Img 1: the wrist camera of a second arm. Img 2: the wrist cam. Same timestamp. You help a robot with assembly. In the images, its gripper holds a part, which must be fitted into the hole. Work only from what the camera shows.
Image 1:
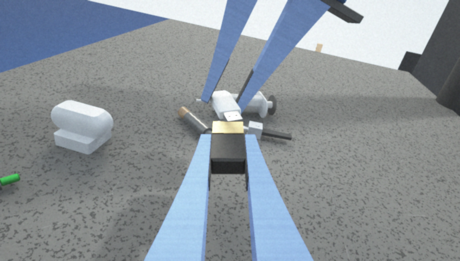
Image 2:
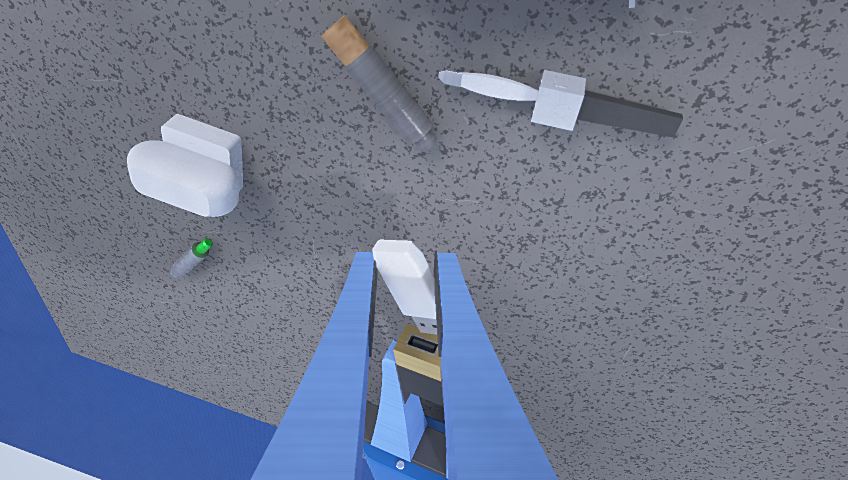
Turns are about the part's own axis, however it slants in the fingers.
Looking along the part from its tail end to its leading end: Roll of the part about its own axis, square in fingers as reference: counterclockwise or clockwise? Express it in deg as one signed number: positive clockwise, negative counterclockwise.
25.6
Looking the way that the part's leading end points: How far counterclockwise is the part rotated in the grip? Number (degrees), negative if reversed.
-25.6
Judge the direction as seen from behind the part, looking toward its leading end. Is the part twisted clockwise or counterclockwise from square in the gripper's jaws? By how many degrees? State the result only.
25.6 deg clockwise
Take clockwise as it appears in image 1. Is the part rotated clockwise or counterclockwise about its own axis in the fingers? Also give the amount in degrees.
25.6 deg counterclockwise
